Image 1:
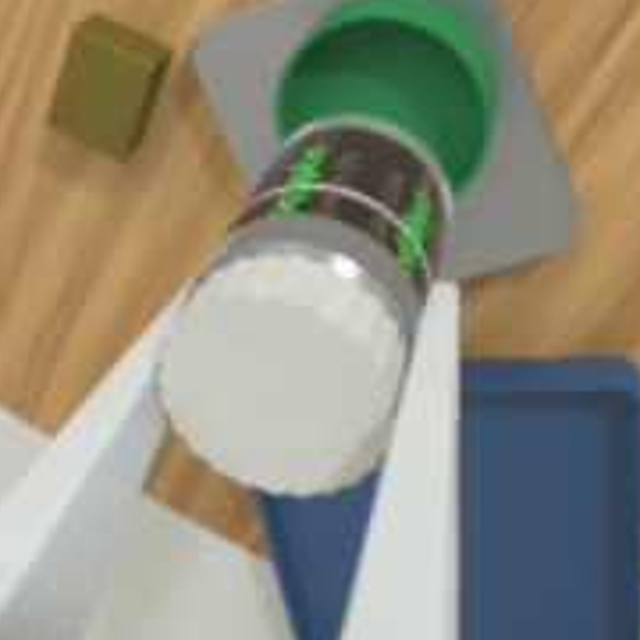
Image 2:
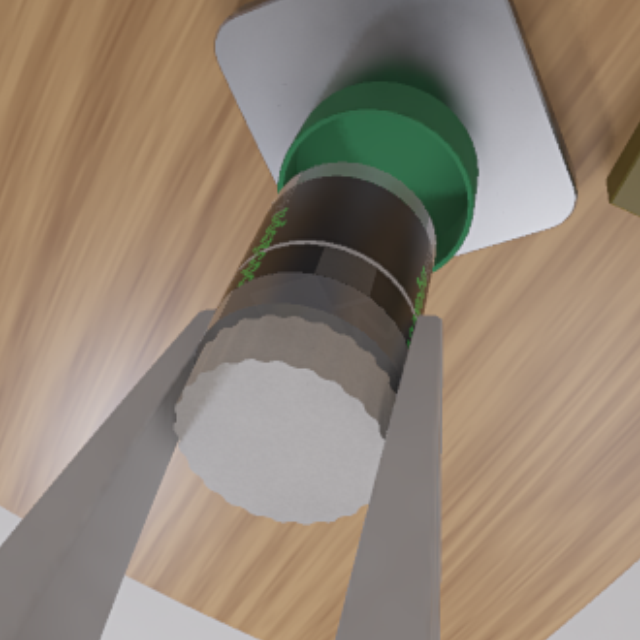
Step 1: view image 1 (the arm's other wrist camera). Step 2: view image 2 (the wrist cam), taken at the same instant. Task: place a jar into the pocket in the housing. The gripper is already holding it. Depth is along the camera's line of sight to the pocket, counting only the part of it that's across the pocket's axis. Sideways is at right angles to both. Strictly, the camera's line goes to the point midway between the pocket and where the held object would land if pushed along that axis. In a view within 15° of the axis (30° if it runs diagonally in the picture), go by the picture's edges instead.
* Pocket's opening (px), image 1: [381, 119]
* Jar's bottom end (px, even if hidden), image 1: [359, 198]
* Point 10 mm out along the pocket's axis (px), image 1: [373, 136]
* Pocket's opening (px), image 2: [374, 201]
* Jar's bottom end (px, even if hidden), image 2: [352, 235]
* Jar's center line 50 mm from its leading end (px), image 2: [304, 374]
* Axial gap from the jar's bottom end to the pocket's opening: 28.7 mm
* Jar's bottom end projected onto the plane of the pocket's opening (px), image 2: [372, 178]
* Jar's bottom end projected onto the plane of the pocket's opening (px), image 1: [382, 145]
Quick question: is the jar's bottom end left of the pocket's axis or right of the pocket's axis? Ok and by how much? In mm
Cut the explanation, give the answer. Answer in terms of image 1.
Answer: Right, 2.7 mm
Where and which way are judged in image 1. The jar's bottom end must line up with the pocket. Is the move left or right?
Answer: Left
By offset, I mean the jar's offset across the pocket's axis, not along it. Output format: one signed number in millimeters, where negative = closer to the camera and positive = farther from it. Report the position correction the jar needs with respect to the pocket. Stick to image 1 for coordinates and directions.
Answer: -5.7
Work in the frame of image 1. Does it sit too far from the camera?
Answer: Yes.
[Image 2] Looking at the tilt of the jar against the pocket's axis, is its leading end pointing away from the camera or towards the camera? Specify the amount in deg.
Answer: 0°
